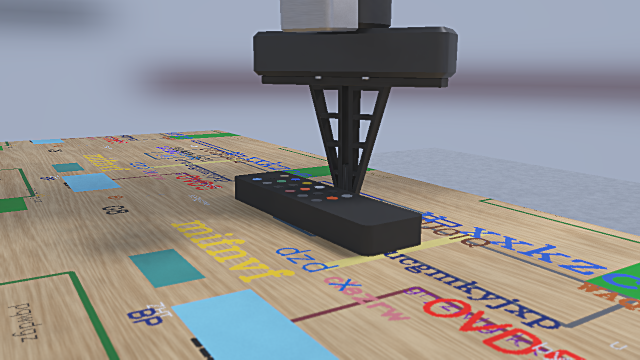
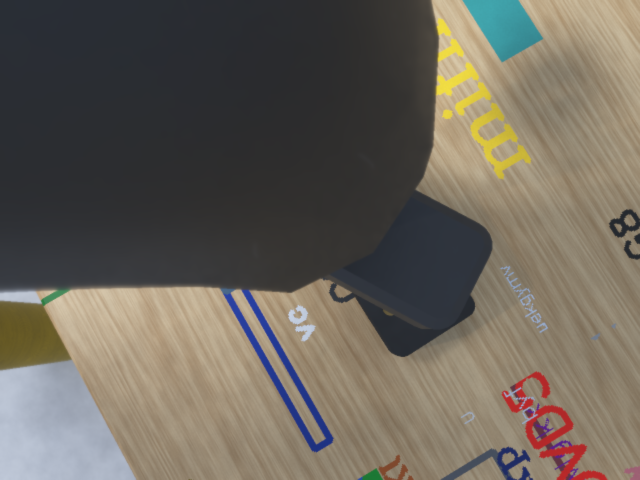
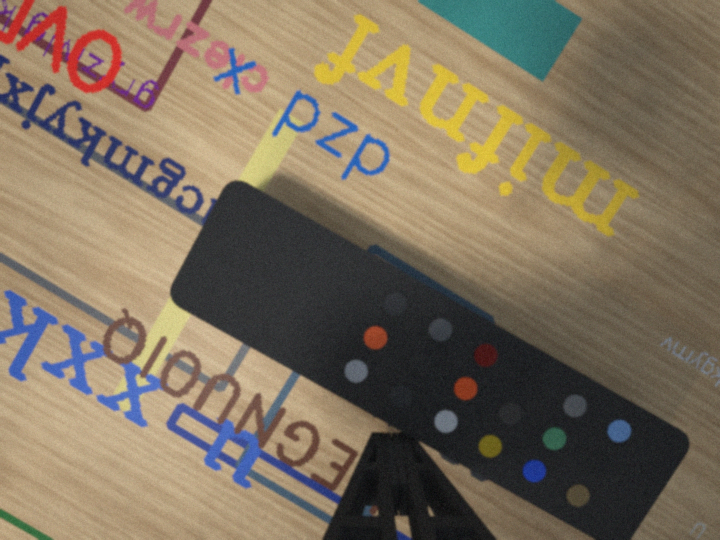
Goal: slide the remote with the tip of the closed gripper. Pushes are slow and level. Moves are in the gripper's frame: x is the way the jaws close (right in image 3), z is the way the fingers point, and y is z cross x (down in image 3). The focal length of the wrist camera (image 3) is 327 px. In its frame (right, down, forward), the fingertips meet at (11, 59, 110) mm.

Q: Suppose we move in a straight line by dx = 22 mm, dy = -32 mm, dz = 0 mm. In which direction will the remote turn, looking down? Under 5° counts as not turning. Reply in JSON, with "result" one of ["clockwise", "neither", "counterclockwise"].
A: {"result": "counterclockwise"}

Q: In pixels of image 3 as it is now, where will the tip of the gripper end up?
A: (458, 351)

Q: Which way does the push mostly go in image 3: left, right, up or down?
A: up

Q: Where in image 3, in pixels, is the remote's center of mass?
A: (426, 360)
